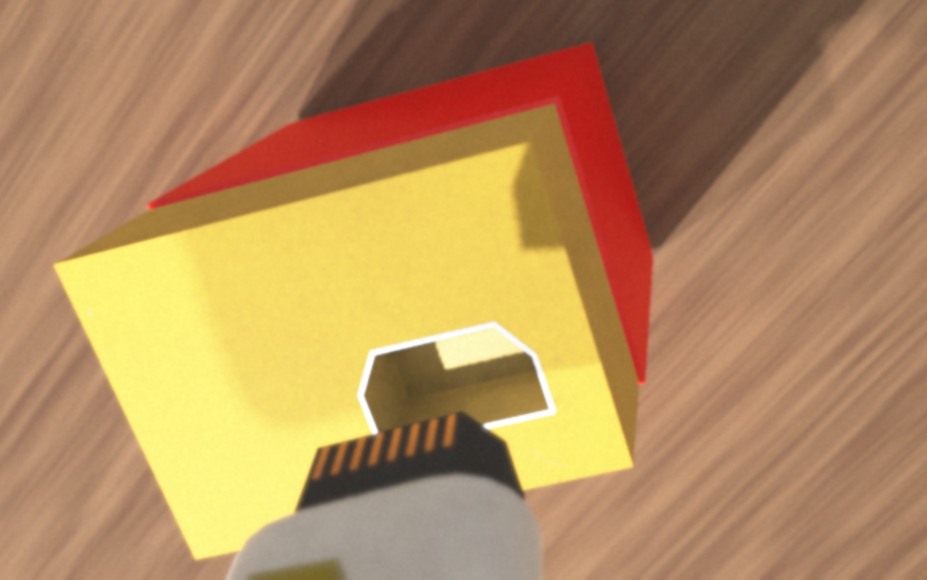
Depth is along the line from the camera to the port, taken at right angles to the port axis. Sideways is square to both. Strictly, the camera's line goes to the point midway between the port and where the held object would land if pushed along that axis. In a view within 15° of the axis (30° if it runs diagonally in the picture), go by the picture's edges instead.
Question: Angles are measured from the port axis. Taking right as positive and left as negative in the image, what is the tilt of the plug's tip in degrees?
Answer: -9°
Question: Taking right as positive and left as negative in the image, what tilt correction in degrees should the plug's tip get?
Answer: 9°
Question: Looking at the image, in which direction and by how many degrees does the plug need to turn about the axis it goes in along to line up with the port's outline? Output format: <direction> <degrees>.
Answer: counterclockwise 2
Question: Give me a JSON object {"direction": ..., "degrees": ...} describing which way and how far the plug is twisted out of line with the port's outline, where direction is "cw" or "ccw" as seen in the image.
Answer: {"direction": "cw", "degrees": 2}
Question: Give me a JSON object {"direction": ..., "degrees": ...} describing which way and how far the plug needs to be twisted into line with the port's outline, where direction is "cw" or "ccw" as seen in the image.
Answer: {"direction": "ccw", "degrees": 2}
